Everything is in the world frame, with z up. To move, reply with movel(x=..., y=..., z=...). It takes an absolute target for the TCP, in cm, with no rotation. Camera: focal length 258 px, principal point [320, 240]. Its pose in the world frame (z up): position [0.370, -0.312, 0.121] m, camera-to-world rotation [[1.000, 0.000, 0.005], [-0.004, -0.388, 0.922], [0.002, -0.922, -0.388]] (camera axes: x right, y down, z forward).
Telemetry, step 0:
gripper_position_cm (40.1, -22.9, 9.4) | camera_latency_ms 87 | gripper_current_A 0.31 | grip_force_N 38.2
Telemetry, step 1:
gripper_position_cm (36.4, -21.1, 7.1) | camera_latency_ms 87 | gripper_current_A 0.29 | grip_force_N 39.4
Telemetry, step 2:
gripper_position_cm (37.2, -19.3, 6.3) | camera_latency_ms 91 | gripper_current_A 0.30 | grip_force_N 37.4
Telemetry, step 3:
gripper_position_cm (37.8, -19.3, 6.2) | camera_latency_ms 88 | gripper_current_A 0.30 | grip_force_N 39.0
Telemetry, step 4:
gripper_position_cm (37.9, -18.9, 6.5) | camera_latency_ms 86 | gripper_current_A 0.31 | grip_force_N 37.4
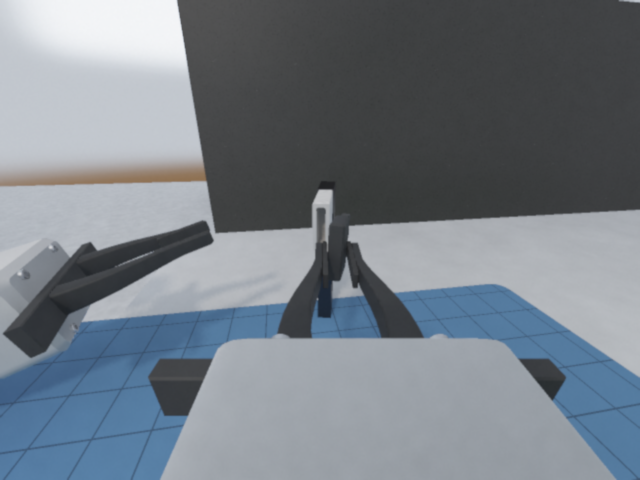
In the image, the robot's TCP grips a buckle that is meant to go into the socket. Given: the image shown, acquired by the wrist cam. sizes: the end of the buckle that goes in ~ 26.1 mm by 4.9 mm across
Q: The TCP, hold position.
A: movel(x=37.9, y=-18.9, z=6.5)

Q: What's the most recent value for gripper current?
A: 0.31 A

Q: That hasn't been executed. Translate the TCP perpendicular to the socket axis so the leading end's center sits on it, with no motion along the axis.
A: movel(x=36.4, y=-18.8, z=6.5)
